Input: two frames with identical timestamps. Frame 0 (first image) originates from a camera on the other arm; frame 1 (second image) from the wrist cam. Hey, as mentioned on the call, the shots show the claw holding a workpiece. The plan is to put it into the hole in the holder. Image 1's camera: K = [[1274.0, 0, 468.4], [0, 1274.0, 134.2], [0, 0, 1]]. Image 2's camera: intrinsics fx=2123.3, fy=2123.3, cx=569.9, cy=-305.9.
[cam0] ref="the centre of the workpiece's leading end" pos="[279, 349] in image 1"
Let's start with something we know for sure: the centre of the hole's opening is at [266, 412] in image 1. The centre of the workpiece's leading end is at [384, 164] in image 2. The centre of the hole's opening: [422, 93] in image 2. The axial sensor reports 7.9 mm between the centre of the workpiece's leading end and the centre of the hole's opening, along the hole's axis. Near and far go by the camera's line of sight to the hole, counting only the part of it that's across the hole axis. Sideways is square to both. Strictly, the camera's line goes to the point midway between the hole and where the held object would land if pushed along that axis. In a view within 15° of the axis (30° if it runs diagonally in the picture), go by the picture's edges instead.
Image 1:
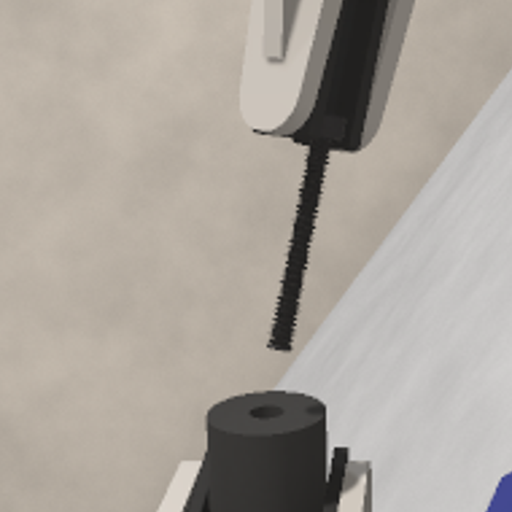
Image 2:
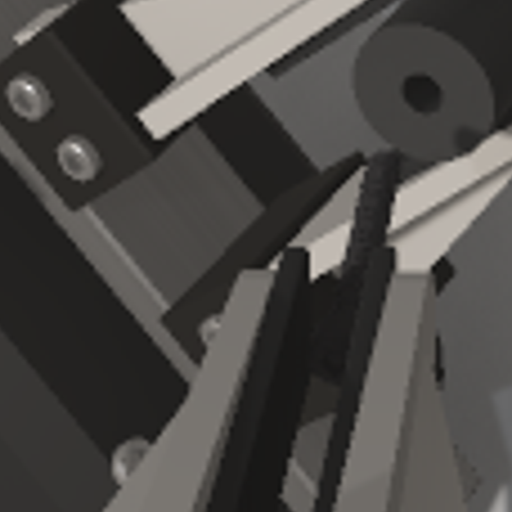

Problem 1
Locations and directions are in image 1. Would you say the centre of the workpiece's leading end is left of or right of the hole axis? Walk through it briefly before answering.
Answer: Tip at [279, 349], hole at [266, 412]
Gap along the axis ≈ 7.9 mm
Pushed straight in, it lands at [280, 417]
Its miss has a component of 13.7 px right
Scale that way ≈ 9.05 px/mm
Offset = 13.7 / 9.05 = 1.5 mm
Answer: Right
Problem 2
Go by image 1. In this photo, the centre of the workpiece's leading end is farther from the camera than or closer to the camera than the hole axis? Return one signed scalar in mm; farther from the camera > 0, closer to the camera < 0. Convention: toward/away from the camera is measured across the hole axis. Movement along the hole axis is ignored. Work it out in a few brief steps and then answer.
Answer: Image 1: tip at [279, 349], hole at [266, 412]
Image 2: tip at [384, 164], hole at [422, 93]
Let g be the gap along the axis, d the offset away from image 1's camera, and s the offset to the right in image 1
s ≈ 1.5 mm
In image 1 it looks 6.7 mm out along the axis: 0.93 g + 0.36 d = 6.7
In image 2 it looks 6.4 mm out along the axis: 0.63 g - 0.78 d + 0.06 s = 6.4
Solving: g = 7.9 mm, d = -1.7 mm
Answer: -1.7
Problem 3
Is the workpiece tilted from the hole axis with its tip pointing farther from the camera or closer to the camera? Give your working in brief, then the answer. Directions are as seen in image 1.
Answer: If it were straight, the workpiece would be seen about 72° from end-on
It's seen about 85° from end-on
Its tail end leans 85 - 72 = 13° farther from the camera, so its tip points closer to the camera
Answer: Closer
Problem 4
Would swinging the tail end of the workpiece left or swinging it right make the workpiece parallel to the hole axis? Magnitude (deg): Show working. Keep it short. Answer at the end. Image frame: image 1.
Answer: Tip at [279, 349]
20 mm back along its center line: [314, 171]
If it were straight, that would be at [274, 171]
The difference has a component of 41.1 px right
At about 9.18 px/mm, that's 41.1 / 9.18 = 4.5 mm
Its tail end leans asin(4.5 / 20) = 13° that way, so its tip points left
Answer: 13° left
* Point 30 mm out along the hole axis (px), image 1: [259, 149]
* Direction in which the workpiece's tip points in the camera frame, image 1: [-0.19, 0.98, -0.10]
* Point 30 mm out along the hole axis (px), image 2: [255, 292]
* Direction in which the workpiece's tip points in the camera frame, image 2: [0.04, -0.32, 0.95]
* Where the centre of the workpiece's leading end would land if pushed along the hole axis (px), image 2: [423, 117]
